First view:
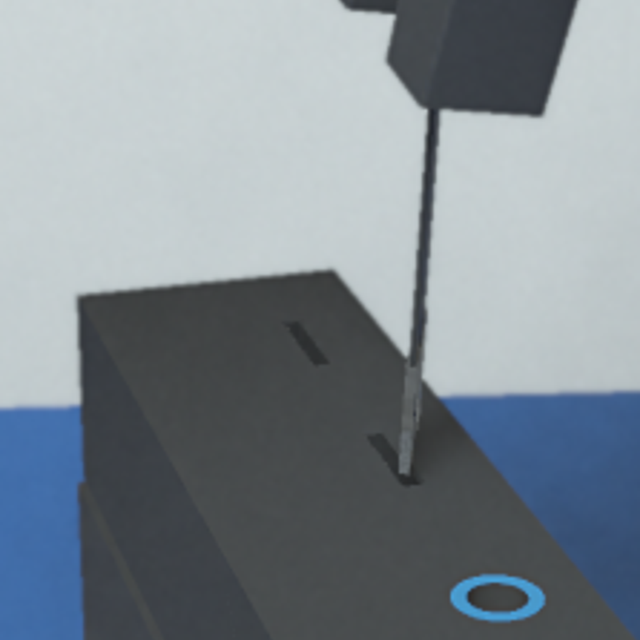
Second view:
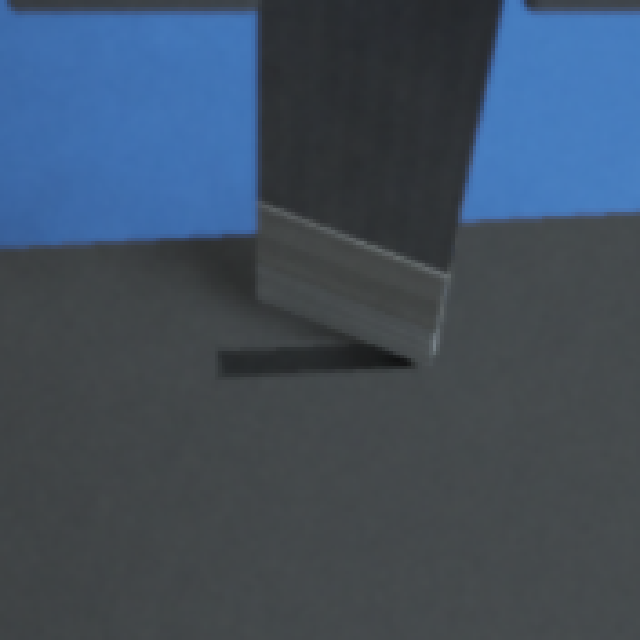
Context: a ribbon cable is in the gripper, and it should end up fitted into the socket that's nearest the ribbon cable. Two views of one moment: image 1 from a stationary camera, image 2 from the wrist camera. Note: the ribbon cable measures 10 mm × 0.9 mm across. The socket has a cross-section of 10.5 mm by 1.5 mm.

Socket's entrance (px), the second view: [312, 356]
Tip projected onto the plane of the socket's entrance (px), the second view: [347, 342]
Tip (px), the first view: [409, 442]
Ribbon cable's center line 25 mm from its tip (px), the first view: [429, 168]
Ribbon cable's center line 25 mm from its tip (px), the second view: [370, 55]
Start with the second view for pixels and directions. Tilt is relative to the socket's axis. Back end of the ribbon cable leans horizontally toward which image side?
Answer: Right
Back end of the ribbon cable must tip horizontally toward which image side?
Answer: Left
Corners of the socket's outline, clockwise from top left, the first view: [365, 432], [382, 430], [421, 482], [404, 484]
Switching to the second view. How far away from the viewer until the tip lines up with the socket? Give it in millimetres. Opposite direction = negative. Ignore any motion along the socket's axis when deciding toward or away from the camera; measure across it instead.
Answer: -0.4
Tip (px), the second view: [345, 324]
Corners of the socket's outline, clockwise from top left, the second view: [216, 349], [409, 339], [410, 364], [216, 373]
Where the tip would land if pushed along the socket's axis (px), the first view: [408, 465]
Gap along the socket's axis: 2.2 mm
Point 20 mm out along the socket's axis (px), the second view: [272, 167]
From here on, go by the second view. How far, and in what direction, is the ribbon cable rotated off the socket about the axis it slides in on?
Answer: 23.4 degrees clockwise
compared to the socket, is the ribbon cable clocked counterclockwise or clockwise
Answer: clockwise
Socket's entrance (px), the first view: [393, 456]
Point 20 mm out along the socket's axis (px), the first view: [398, 232]
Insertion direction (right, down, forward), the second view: [0.12, 0.31, 0.94]
